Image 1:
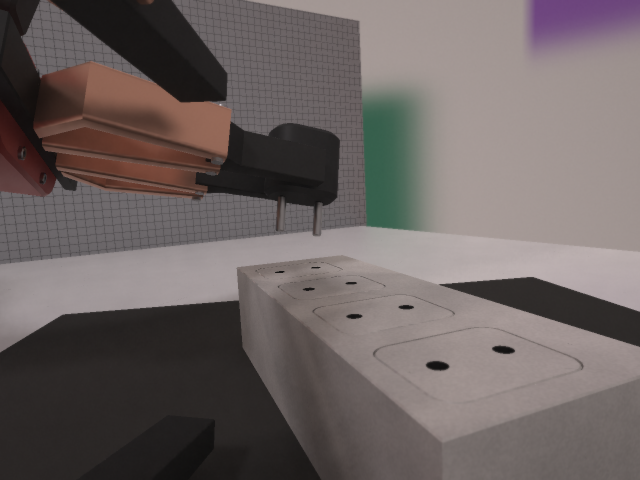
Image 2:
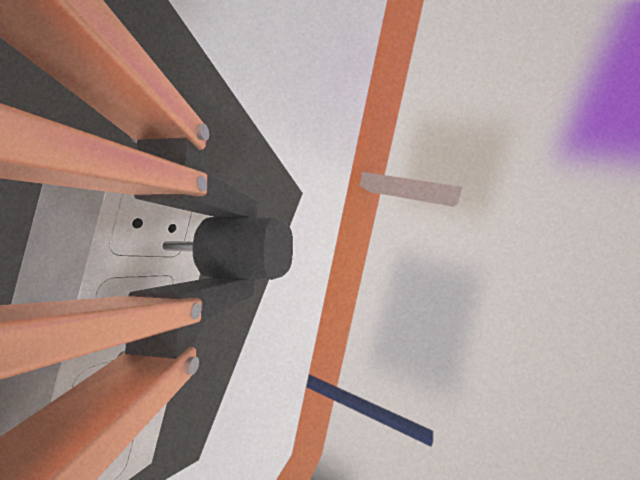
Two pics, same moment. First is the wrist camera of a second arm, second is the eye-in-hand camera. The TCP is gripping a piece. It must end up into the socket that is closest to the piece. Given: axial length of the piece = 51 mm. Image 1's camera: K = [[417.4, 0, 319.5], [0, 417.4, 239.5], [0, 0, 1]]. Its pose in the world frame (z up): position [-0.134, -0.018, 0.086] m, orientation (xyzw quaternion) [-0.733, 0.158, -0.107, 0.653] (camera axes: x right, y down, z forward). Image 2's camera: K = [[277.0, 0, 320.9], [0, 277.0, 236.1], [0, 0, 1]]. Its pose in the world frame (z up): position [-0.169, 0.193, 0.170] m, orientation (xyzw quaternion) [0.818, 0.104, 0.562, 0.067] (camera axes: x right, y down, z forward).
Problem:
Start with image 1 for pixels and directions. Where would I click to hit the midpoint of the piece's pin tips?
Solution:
(298, 233)

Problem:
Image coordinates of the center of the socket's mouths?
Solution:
(298, 269)

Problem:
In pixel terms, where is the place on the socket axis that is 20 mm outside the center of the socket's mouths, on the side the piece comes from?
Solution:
(295, 230)

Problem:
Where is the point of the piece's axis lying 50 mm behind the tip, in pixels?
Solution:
(304, 136)

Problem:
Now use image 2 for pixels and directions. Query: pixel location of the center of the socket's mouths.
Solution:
(156, 226)

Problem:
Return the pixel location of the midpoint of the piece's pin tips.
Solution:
(179, 246)

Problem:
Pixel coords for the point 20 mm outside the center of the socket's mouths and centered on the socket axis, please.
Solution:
(185, 235)

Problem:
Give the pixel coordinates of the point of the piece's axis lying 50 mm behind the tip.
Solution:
(282, 248)

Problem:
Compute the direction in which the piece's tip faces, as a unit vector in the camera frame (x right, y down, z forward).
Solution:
[-0.99, -0.02, 0.16]

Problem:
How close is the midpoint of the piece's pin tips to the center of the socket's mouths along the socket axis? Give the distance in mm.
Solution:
18.8 mm

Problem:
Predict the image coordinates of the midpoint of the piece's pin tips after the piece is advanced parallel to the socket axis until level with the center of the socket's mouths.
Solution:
(152, 236)

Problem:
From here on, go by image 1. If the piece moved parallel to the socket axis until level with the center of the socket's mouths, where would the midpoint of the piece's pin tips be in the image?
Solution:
(300, 271)

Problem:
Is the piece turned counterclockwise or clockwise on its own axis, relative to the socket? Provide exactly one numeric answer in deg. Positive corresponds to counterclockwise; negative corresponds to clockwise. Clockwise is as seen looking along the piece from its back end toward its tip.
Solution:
1

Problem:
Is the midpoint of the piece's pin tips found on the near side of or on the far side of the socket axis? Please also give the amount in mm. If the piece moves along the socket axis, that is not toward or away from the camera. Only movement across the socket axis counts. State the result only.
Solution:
Near side, 5.5 mm

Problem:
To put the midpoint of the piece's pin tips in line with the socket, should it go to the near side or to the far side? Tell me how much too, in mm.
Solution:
Far side, 5.5 mm

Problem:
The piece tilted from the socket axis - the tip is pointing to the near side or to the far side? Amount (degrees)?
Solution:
Near side, 16°

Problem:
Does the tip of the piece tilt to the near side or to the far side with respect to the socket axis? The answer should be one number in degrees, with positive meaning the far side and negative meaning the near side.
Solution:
-16

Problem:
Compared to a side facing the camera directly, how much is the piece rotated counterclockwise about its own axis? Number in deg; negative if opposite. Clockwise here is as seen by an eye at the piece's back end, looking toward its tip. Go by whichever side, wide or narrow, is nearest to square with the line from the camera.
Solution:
19

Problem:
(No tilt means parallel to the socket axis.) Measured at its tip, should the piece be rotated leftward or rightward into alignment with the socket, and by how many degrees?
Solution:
Rightward, 7°

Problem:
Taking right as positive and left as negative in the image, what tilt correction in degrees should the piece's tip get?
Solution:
7°

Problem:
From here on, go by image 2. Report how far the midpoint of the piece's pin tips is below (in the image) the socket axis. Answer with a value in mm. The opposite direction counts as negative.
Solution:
5.7

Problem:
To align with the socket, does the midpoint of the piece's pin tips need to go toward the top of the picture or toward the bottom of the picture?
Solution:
Up
